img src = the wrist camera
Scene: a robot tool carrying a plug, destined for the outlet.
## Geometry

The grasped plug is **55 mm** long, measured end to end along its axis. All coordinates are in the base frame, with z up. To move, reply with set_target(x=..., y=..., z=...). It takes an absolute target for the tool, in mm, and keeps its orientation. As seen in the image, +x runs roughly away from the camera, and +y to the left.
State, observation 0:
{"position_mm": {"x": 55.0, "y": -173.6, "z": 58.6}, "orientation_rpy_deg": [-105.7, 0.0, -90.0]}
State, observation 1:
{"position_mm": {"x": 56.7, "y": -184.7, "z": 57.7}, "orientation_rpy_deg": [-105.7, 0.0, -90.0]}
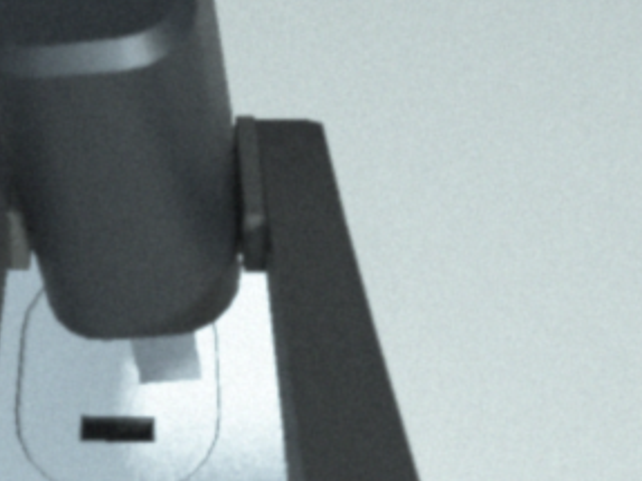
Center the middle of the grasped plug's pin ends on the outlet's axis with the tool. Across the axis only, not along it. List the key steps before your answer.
Now at {"x": 56.7, "y": -184.7, "z": 57.7}
Move by {"x": -3.1, "y": 5.5, "z": 0.0}
x: 56.7 - 3.1 = 53.6
y: -184.7 + 5.5 = -179.2
z: 57.7 + 0.0 = 57.7
Answer: set_target(x=53.6, y=-179.2, z=57.7)

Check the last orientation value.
[-105.7, 0.0, -90.0]

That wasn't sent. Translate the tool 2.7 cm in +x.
set_target(x=83.7, y=-184.7, z=57.7)

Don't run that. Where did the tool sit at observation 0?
{"x": 55.0, "y": -173.6, "z": 58.6}
